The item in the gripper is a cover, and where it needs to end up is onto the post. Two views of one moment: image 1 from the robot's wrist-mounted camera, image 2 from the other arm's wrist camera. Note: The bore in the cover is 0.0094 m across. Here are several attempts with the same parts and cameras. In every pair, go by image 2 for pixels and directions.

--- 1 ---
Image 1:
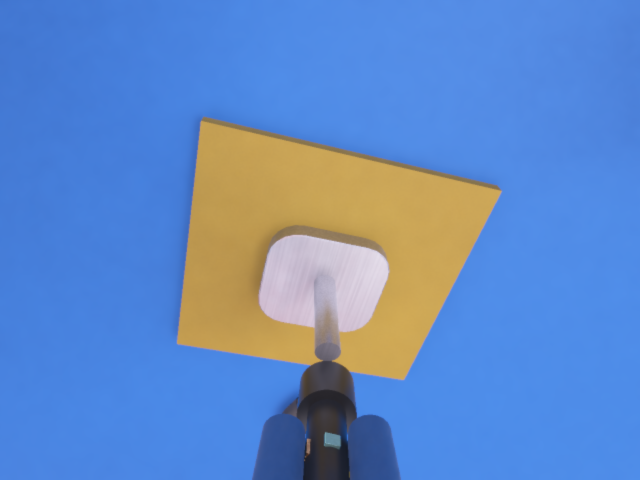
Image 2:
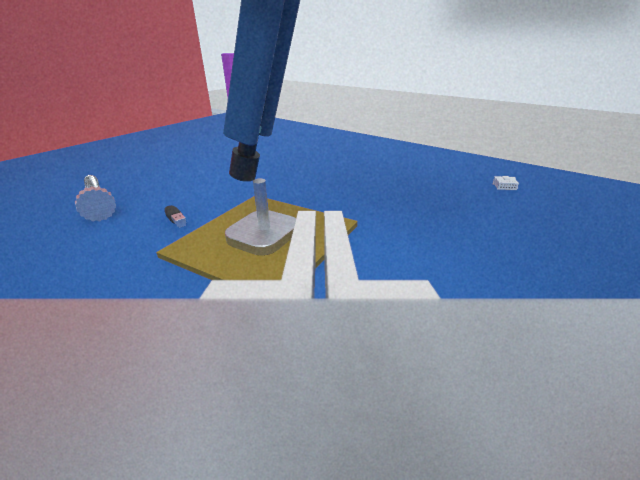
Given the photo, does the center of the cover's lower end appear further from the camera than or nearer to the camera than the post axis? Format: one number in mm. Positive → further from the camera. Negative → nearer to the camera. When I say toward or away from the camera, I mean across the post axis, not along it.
6.2
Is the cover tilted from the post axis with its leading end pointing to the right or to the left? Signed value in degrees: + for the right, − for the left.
-16
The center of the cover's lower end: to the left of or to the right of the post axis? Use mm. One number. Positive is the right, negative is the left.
-10.8
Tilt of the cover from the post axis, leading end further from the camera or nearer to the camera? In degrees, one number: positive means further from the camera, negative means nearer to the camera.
7
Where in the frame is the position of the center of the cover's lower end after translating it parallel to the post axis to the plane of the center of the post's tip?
(242, 179)
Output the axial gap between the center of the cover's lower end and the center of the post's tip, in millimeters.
2.8

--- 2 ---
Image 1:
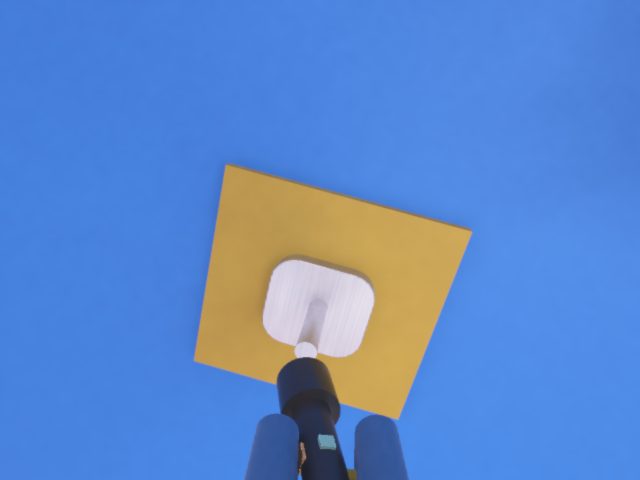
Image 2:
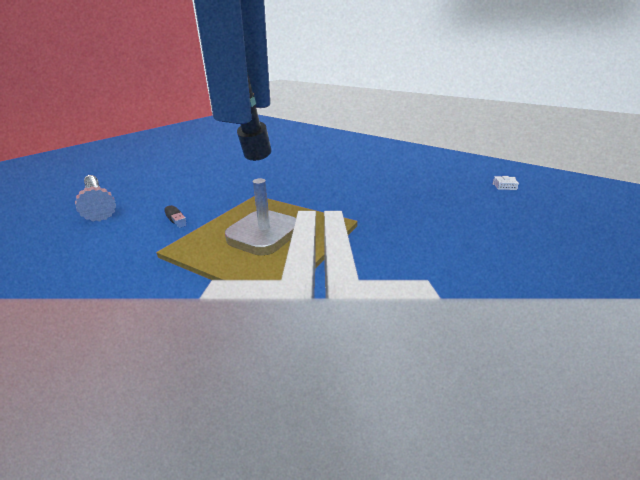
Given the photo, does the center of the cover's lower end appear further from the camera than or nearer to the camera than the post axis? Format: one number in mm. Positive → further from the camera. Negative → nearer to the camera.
-3.6
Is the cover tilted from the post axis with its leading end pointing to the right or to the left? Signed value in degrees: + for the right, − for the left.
7
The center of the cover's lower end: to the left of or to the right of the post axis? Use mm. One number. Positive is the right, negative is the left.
1.3
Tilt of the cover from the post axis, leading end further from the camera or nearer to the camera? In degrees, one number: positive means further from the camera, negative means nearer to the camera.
15
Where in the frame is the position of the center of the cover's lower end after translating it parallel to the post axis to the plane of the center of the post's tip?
(261, 182)
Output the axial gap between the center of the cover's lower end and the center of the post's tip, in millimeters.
20.8
